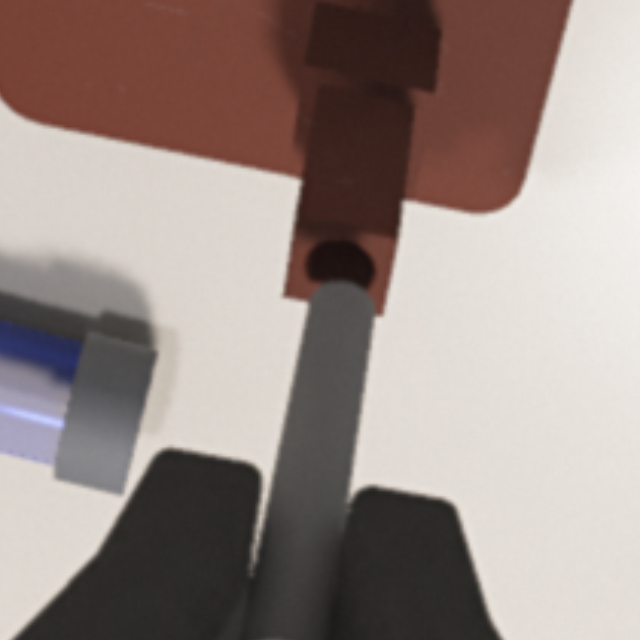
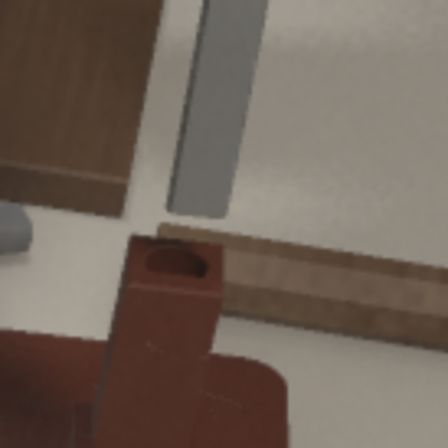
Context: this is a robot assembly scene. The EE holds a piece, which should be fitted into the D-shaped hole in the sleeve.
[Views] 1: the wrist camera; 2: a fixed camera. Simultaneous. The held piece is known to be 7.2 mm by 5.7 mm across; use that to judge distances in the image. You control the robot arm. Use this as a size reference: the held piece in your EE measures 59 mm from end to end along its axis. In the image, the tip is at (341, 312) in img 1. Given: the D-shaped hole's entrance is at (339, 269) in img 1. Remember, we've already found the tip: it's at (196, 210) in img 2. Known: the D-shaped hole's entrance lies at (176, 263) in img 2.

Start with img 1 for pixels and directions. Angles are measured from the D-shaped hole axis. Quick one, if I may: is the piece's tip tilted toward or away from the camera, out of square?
Away
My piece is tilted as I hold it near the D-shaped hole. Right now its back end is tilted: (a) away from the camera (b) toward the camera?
b
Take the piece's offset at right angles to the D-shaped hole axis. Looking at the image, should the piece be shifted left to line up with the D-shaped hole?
Yes
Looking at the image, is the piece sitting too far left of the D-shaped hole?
No
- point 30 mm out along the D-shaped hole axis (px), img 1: (311, 458)
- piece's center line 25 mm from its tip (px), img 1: (318, 442)
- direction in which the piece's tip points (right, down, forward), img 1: [-0.02, -0.64, 0.77]
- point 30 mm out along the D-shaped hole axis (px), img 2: (229, 27)
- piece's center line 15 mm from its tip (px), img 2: (220, 83)
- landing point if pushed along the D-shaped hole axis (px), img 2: (184, 263)
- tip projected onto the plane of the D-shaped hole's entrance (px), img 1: (347, 270)
